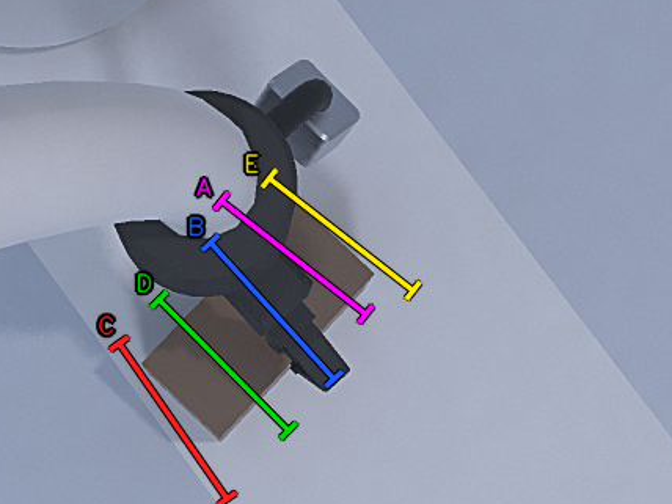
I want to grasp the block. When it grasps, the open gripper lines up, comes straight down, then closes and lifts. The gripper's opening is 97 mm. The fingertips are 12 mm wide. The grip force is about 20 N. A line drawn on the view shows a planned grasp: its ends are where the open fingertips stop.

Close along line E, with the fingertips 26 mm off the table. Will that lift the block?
No
